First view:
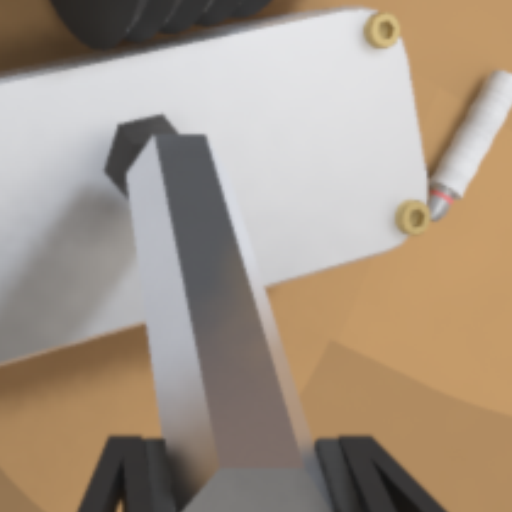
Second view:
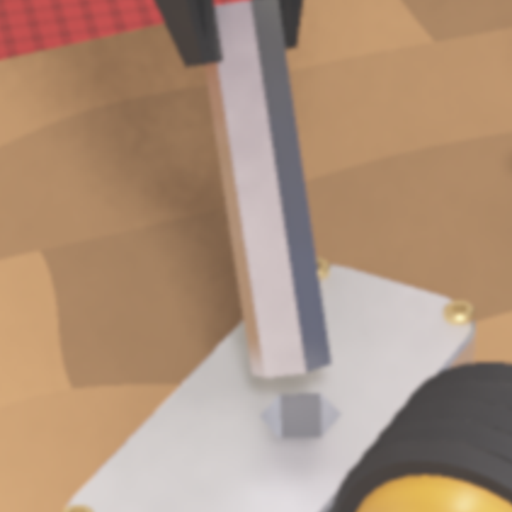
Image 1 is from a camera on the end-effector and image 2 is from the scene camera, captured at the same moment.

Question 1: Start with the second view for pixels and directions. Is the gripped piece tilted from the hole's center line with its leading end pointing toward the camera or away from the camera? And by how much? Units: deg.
toward, 29°
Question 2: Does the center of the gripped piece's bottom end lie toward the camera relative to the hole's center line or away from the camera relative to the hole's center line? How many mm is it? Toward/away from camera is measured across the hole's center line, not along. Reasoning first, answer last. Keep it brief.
The second view: leading end at [291, 369], hole at [300, 415]
The first view: leading end at [177, 174], hole at [148, 160]
Let g be the gap along the axis, d the offset away from the second view's camera, and s the offset to the right in the second view
s ≈ -1.4 mm
In the second view it looks 9.0 mm out along the axis: 0.78 g + 0.62 d = 9.0
In the first view it looks 4.8 mm out along the axis: 0.39 g - 0.58 d - 0.71 s = 4.8
Solving: g = 10.9 mm, d = 0.8 mm
Final answer: away, 0.8 mm
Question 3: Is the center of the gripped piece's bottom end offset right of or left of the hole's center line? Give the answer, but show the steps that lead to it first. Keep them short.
Leading end at [291, 369], hole at [300, 415]
Gap along the axis ≈ 10.8 mm
Pushed straight in, it lands at [293, 413]
Its miss has a component of 7.1 px left
Scale that way ≈ 5.09 px/mm
Offset = 7.1 / 5.09 = 1.4 mm
Final answer: left
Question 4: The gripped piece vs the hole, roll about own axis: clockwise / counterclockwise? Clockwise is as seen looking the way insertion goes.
clockwise
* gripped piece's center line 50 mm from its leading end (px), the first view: [224, 381]
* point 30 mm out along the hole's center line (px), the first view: [233, 172]
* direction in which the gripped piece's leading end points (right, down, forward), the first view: [0.00, -0.45, 0.89]
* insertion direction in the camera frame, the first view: [-0.30, -0.04, 0.95]
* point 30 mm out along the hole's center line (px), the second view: [296, 291]
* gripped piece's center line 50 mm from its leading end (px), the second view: [253, 113]
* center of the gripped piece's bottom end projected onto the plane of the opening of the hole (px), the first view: [150, 170]
